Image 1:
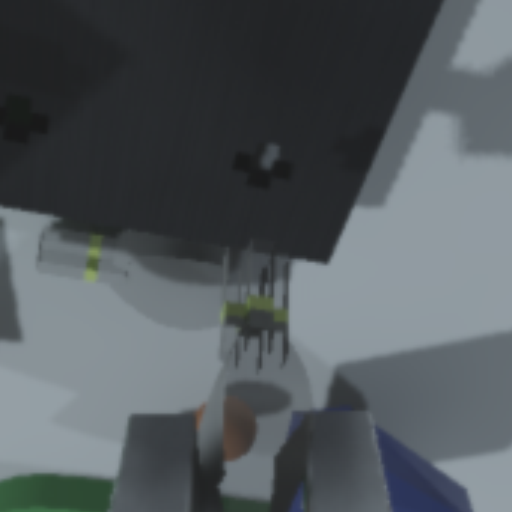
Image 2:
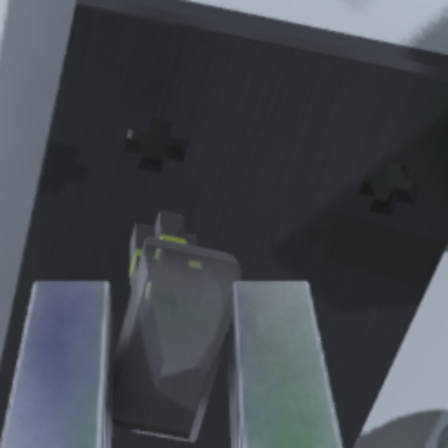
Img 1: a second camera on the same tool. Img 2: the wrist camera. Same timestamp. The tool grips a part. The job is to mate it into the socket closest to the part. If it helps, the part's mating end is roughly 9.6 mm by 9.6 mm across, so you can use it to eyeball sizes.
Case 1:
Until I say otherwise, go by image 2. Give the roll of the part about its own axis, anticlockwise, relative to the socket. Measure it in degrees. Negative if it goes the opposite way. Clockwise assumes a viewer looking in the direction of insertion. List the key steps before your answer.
Across its leading end, its midline runs from (134, 233) to (192, 245)
Matched to the socket, that would run from (134, 233) to (192, 244)
So it's rolled about 1° clockwise
Final answer: -1
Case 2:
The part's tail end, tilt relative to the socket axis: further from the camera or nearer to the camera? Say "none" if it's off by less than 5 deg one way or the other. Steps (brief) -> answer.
If it were straight, the part would be seen about 36° from end-on
It's seen about 24° from end-on
Its tail end leans 36 - 24 = 12° nearer to the camera, so its leading end points further from the camera
Final answer: Nearer
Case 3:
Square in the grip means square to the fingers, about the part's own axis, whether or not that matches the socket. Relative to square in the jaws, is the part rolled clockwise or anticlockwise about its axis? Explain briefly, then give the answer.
Across its leading end, its midline runs from (134, 233) to (192, 245)
Square in the fingers, that would run from (133, 239) to (193, 238)
So it's rolled about 14° clockwise
Final answer: Clockwise
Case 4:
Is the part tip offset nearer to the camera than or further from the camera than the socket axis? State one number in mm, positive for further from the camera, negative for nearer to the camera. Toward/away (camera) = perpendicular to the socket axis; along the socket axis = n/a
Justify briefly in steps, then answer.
Image 2: leading end at (163, 239), socket at (156, 146)
Image 1: leading end at (256, 254), socket at (263, 166)
Let g be the gap along the axis, d the offset away from image 2's camera, and s the offset to the right in image 2
s ≈ 0.1 mm
In image 2 it looks 14.2 mm out along the axis: 0.52 g + 0.86 d = 14.2
In image 1 it looks 13.4 mm out along the axis: 0.7 g - 0.71 d + 0.06 s = 13.4
Solving: g = 22.2 mm, d = 3.1 mm
Final answer: 3.1
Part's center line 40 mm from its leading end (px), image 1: (248, 505)
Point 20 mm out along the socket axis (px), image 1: (259, 256)
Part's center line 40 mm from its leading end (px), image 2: (174, 375)
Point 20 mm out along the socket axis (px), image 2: (160, 213)
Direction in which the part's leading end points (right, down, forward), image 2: [-0.04, -0.41, 0.91]
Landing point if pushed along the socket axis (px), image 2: (158, 161)
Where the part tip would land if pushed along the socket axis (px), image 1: (261, 152)
